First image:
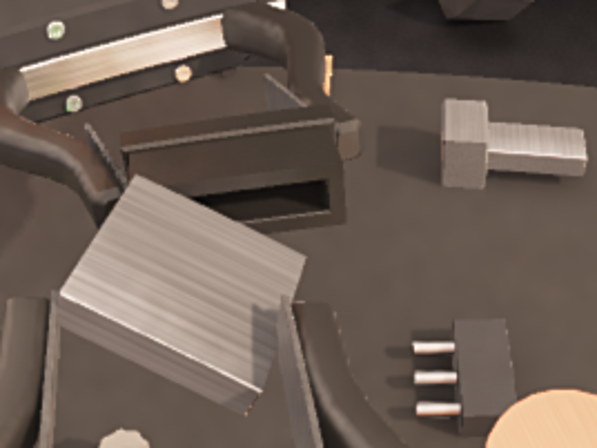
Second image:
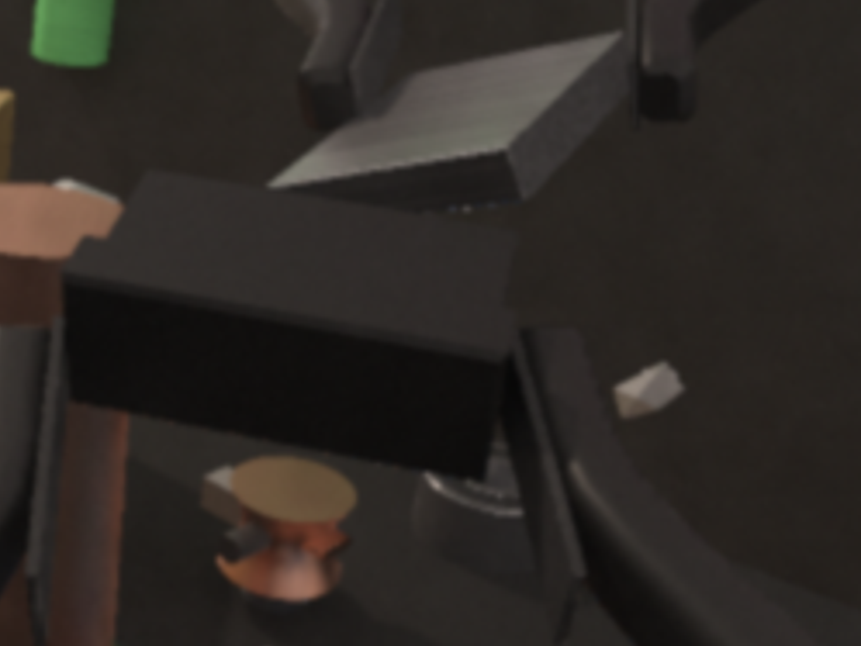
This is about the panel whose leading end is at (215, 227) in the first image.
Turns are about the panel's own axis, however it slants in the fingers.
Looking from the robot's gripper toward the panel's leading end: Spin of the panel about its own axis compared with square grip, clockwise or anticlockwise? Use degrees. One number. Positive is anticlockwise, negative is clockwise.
-16
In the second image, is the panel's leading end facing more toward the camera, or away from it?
Toward
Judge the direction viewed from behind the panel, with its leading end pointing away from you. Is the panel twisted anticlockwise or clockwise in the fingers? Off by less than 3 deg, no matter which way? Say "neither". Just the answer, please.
Clockwise
